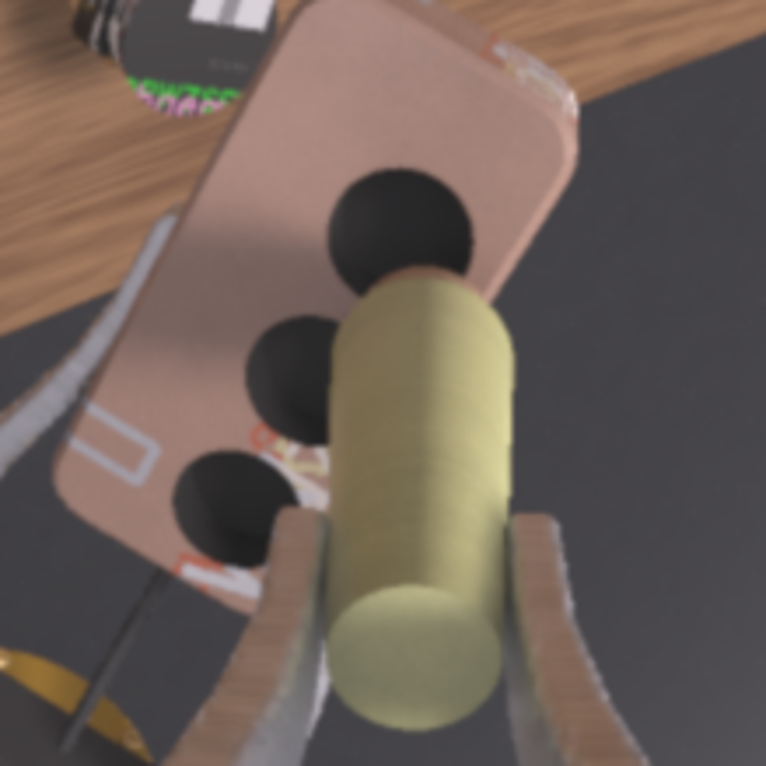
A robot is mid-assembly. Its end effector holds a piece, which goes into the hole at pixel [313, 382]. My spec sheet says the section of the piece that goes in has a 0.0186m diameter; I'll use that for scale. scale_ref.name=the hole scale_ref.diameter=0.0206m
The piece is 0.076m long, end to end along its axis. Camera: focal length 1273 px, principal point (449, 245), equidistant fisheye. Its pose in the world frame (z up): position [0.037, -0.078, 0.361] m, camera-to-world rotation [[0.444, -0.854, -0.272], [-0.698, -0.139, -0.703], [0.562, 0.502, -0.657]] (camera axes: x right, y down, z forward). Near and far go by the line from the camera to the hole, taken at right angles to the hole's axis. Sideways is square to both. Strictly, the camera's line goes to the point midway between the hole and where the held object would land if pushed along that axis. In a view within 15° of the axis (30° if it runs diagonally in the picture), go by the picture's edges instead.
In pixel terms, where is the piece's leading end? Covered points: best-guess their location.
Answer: (423, 331)
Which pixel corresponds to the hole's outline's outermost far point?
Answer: (287, 441)
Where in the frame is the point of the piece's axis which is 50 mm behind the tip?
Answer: (417, 507)
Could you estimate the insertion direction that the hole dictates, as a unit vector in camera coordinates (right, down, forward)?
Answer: [0.10, -0.26, 0.96]
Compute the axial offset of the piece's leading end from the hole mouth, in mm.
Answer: 7.9 mm
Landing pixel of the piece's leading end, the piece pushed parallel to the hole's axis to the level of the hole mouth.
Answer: (429, 313)
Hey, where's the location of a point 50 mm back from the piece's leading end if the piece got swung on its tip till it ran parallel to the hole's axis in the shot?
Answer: (363, 497)
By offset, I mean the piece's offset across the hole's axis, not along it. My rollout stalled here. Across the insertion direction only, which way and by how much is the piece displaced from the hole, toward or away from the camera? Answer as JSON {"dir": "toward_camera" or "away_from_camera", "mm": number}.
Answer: {"dir": "toward_camera", "mm": 17.0}
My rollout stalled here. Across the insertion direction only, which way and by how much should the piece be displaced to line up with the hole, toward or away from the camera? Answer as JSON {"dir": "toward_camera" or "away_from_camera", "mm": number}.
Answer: {"dir": "away_from_camera", "mm": 17.0}
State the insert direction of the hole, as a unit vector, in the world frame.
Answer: [0.00, -0.71, -0.71]
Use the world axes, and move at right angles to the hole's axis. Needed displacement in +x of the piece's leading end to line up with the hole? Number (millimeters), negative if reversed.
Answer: -17.4
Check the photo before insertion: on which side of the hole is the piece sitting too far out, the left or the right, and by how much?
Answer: The right, 10.7 mm
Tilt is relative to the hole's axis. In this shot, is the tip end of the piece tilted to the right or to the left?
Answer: It's tilted to the left.
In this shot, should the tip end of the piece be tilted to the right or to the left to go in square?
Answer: It should be tilted to the right.
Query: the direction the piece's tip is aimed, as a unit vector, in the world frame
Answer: [-0.03, -0.63, -0.78]
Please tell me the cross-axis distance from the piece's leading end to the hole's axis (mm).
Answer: 20.1 mm
